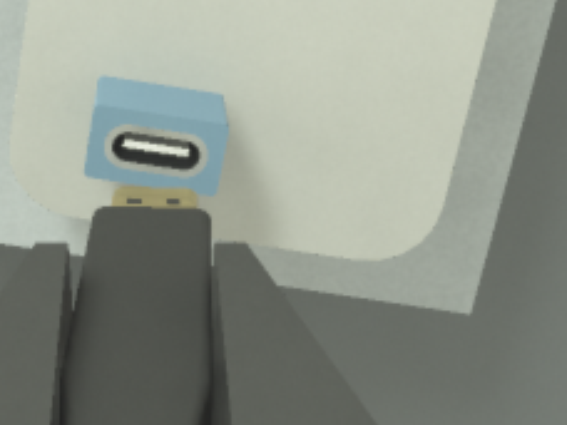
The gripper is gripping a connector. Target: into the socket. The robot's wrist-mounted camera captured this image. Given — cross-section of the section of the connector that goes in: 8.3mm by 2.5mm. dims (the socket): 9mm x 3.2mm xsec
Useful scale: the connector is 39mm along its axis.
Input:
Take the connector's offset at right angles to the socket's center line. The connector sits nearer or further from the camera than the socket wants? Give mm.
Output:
Further, 2.4 mm.
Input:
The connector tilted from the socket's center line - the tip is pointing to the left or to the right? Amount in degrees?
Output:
Right, 3 deg
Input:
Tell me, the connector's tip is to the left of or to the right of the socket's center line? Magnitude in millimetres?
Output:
Left, 0.1 mm
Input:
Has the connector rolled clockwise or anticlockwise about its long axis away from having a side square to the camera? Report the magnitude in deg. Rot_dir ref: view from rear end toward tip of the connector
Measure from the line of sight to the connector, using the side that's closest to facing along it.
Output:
Anticlockwise, 5 deg
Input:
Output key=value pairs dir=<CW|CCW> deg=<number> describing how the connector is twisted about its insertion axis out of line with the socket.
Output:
dir=CCW deg=9
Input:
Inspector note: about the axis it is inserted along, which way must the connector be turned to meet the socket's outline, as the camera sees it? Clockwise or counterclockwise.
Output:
clockwise
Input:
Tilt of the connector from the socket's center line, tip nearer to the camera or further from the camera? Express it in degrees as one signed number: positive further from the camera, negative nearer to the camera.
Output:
-2
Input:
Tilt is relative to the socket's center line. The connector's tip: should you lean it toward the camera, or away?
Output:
away
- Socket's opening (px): (156, 151)
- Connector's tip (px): (155, 197)
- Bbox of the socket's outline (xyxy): [111, 131, 200, 170]
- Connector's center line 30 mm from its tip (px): (137, 383)
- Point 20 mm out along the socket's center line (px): (156, 241)
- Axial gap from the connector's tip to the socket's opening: 6.0 mm
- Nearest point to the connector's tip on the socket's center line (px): (156, 175)
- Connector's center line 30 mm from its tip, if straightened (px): (155, 374)
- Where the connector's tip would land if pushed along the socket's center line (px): (155, 172)
